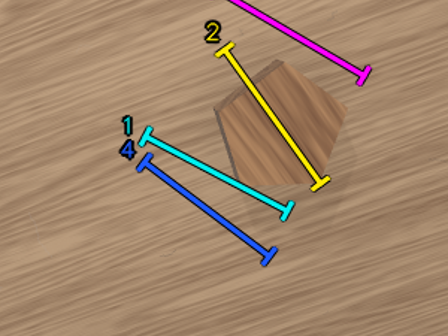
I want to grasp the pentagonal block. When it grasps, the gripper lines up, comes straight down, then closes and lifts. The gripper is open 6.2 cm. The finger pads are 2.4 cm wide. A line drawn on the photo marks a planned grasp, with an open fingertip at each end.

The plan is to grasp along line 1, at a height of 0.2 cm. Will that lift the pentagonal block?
No
